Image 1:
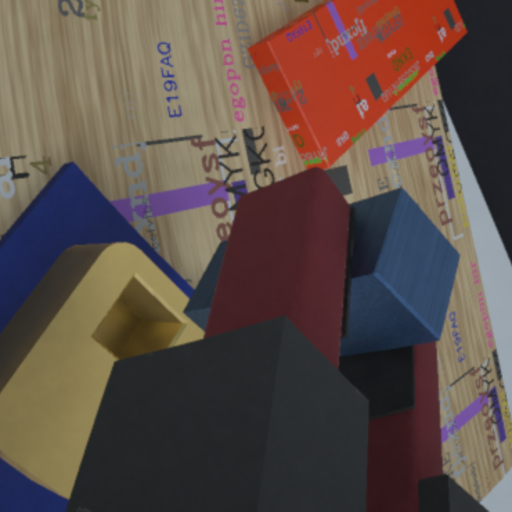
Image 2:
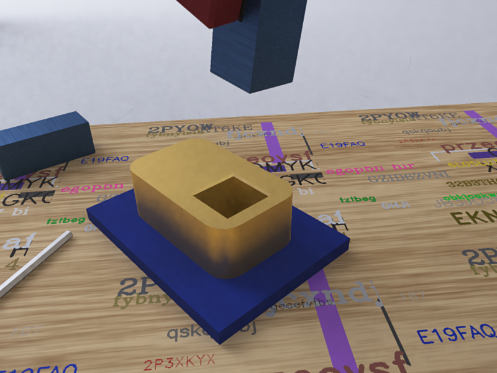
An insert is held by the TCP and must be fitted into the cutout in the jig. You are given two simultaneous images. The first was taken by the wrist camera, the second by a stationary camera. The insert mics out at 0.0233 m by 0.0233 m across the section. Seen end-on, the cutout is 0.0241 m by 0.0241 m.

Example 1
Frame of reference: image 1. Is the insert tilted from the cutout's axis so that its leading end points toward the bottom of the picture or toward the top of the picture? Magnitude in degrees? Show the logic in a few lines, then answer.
Leading end at [231, 304]
50 mm back along its center line: [389, 271]
If it were straight, that would be at [389, 302]
The difference has a component of 31.4 px toward the top of the picture
At about 4.69 px/mm, that's 31.4 / 4.69 = 6.7 mm
Its tail end leans asin(6.7 / 50) = 8° that way, so its leading end points toward the bottom of the picture
Final answer: 8° down
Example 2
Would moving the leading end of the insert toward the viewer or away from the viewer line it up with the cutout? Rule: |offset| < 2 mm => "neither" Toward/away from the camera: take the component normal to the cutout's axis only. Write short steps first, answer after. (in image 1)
Image 1: leading end at [231, 304], cutout at [141, 329]
Image 2: leading end at [251, 77], cutout at [230, 194]
Let g be the gap along the axis, d the offset away from image 1's camera, and s the offset downward in image 1
s ≈ -8.6 mm
In image 1 it looks 22.2 mm out along the axis: 0.55 g + 0.83 d + 0.03 s = 22.2
In image 2 it looks 45.5 mm out along the axis: 0.83 g - 0.53 d + 0.15 s = 45.5
Solving: g = 51.8 mm, d = -7.2 mm
Final answer: Away
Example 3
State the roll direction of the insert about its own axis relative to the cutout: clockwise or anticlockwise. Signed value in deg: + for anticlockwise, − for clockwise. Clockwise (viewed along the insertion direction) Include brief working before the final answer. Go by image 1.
Across its leading end, its midline runs from [202, 277] to [259, 330]
Matched to the cutout, that would run from [202, 277] to [259, 330]
So it's rolled about 0°
Final answer: 0
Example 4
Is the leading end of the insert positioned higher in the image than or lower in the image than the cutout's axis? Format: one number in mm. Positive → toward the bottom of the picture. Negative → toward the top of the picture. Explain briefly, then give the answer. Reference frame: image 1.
Leading end at [231, 304], cutout at [141, 329]
Gap along the axis ≈ 51.6 mm
Pushed straight in, it lands at [122, 301]
Its miss has a component of 27.2 px toward the top of the picture
Scale that way ≈ 3.18 px/mm
Offset = 27.2 / 3.18 = 8.6 mm
Final answer: -8.6
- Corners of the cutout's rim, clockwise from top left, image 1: [135, 276], [184, 323], [148, 382], [94, 336]
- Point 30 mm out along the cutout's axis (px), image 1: [200, 335]
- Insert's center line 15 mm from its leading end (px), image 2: [255, 40]
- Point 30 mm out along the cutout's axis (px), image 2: [227, 133]
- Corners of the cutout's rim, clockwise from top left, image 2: [192, 193], [233, 174], [268, 194], [227, 216]
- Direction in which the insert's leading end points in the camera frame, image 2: [-0.11, 0.81, 0.57]
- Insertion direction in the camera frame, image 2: [0.02, 0.84, 0.54]
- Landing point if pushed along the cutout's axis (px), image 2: [252, 187]
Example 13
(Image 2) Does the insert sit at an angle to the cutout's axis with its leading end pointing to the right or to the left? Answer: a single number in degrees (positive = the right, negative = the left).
-7
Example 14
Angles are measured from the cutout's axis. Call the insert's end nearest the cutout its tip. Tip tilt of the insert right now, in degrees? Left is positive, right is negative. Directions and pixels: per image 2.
+7°
